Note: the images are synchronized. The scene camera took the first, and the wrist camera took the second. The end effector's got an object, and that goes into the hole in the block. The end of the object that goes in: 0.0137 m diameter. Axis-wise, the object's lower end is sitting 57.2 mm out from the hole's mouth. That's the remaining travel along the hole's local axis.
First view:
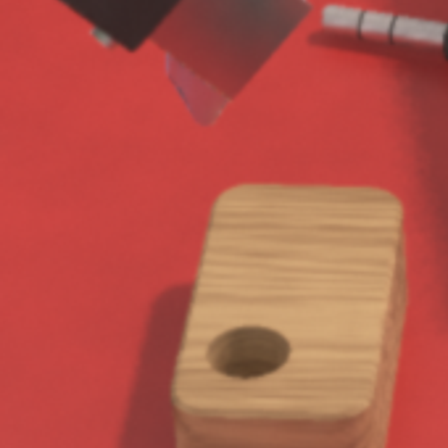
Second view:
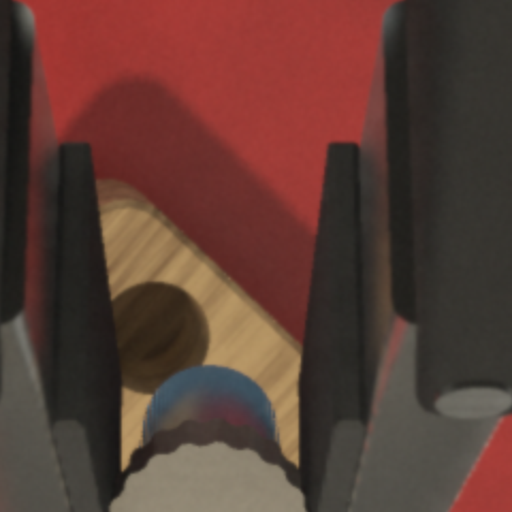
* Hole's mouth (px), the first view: (248, 351)
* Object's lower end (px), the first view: (205, 119)
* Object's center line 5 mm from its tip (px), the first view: (205, 99)
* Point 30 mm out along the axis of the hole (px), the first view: (235, 225)
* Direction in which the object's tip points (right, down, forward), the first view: [-0.09, 0.60, 0.79]
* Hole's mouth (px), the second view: (153, 338)
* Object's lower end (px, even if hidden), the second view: (210, 402)
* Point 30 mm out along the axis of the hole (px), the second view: (188, 390)
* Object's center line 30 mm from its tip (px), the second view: (209, 481)
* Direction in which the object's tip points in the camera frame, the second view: [0.00, -0.36, 0.93]
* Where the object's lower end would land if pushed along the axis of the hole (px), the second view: (138, 300)
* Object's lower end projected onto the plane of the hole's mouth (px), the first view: (231, 369)
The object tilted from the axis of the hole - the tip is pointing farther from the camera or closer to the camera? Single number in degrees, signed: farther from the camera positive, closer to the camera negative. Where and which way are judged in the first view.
9
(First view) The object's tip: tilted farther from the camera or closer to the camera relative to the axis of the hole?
Farther
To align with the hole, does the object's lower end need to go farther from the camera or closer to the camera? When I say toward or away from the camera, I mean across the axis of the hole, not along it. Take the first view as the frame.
Farther
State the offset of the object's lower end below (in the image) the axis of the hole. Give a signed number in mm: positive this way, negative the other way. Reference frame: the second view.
-5
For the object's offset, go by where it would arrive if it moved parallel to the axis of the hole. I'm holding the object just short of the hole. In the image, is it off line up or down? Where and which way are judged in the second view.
up
